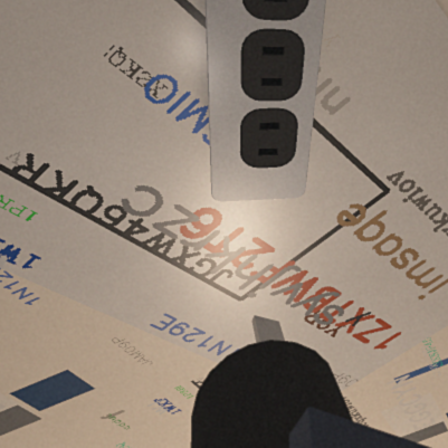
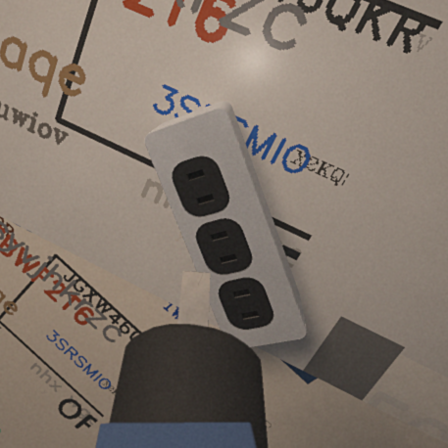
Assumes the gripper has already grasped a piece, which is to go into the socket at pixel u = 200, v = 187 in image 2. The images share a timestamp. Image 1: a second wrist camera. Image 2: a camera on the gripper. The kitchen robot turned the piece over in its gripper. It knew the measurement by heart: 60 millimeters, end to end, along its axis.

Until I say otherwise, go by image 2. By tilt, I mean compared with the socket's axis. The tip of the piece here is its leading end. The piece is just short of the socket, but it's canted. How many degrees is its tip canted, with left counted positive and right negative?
+10.3°
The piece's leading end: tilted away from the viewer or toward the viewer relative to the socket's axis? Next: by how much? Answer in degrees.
19.3° toward
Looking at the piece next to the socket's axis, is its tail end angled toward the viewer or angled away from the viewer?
Away
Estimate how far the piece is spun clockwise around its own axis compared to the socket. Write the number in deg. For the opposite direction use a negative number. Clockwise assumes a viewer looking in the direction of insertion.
+22.8
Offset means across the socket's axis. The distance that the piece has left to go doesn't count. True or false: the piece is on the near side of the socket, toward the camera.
True
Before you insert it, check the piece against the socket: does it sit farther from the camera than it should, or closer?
Closer
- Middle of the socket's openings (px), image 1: [268, 139]
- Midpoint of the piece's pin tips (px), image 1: [255, 344]
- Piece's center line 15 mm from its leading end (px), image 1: [265, 395]
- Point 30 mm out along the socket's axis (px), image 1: [277, 186]
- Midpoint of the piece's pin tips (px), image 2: [196, 288]
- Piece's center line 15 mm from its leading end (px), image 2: [192, 350]
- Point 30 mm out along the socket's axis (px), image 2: [190, 212]
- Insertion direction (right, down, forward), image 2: [0.22, -0.24, 0.94]
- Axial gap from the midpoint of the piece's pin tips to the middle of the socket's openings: 86.4 mm
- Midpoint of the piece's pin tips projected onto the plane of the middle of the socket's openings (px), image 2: [223, 180]
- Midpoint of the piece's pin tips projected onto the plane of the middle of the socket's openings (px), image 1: [240, 139]
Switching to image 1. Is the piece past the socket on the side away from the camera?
No
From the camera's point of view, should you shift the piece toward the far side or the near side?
The far side
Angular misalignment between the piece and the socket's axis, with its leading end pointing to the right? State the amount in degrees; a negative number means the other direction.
-5.9
